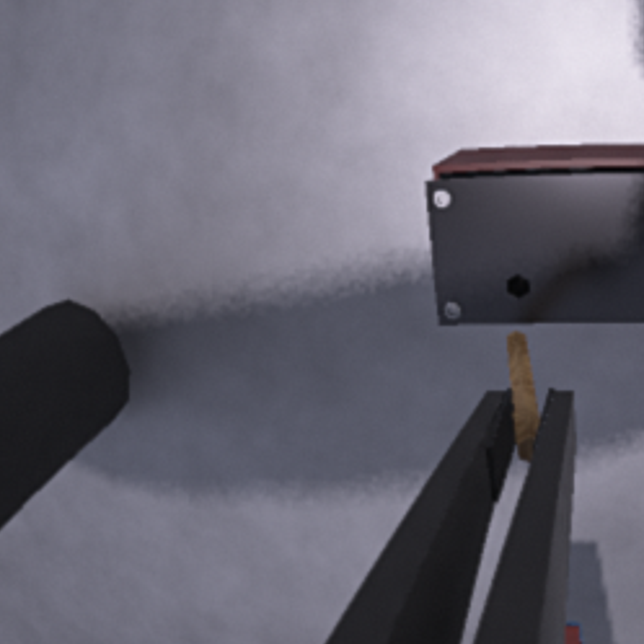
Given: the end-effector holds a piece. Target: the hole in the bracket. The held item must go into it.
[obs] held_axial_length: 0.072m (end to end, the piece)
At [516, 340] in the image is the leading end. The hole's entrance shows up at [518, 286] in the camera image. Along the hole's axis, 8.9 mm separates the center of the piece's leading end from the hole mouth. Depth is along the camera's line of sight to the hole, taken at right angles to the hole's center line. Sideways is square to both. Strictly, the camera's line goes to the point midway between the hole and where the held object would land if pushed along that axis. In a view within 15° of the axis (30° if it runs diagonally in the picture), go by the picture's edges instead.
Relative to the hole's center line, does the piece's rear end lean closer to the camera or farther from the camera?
Closer
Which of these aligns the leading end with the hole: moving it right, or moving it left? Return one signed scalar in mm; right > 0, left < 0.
-7.0
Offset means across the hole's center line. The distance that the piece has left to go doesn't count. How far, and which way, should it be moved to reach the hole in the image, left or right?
7.0 mm left
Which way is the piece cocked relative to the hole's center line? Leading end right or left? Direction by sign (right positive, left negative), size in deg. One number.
-10.1
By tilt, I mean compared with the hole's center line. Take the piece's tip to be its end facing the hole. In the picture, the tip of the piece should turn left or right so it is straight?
right
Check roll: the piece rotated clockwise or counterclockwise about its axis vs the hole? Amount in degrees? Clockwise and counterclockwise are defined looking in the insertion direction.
Unclear from this view: probably between 5.0 deg clockwise and 24.0 deg counterclockwise. A closer look or another angle would help.
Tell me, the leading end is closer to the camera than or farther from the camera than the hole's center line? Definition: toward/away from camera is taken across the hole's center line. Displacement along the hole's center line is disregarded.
Farther
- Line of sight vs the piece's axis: 20.2 deg
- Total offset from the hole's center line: 14.8 mm
